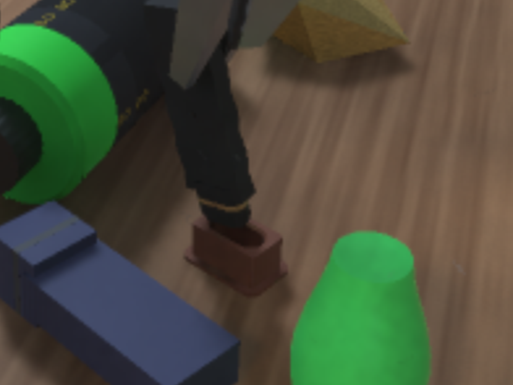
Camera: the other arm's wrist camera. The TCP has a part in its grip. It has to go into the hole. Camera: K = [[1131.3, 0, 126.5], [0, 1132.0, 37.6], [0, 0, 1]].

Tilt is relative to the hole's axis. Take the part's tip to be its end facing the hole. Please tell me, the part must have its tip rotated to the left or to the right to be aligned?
To the left.
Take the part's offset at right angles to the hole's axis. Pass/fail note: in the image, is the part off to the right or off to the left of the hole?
Off to the left
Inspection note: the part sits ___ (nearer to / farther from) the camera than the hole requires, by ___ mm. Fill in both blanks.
Farther from, 2 mm
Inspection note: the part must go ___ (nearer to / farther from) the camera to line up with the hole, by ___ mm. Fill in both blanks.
Nearer to, 2 mm
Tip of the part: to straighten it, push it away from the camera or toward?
Away
